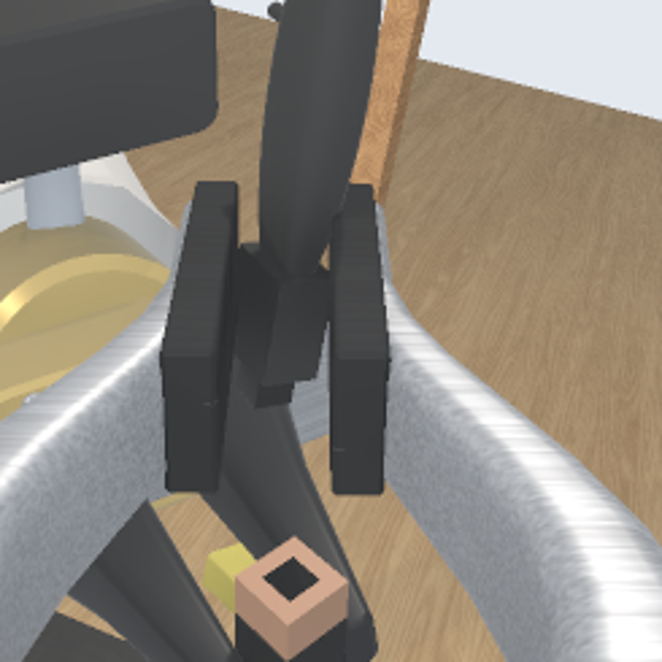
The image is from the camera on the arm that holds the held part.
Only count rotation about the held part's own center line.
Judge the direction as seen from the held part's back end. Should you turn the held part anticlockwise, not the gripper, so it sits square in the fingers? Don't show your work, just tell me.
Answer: No
